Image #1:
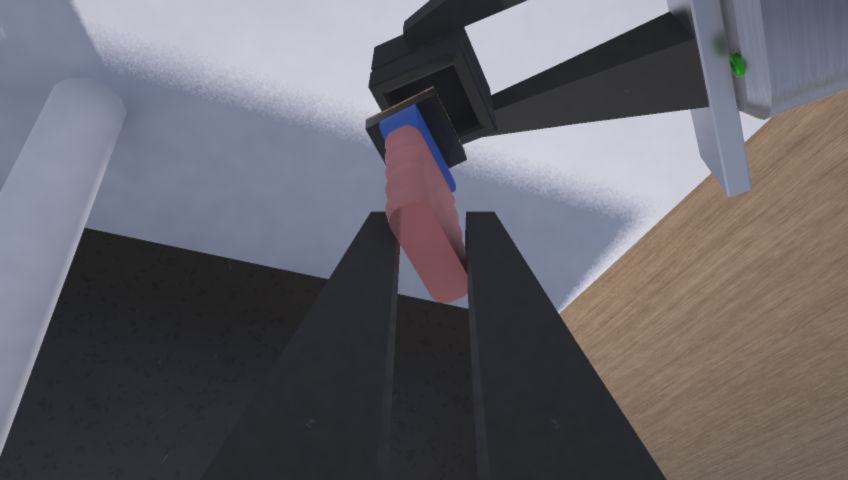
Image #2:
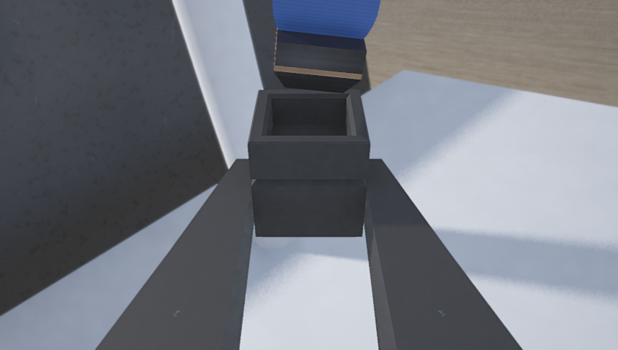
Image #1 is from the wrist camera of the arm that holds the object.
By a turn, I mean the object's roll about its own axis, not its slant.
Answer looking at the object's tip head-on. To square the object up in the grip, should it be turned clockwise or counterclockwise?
counterclockwise
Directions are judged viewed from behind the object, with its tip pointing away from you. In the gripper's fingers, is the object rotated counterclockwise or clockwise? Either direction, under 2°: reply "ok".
counterclockwise
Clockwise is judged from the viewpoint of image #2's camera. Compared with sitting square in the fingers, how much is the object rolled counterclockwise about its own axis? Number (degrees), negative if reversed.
26
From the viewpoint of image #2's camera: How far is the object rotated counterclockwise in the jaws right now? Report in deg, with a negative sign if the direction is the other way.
26
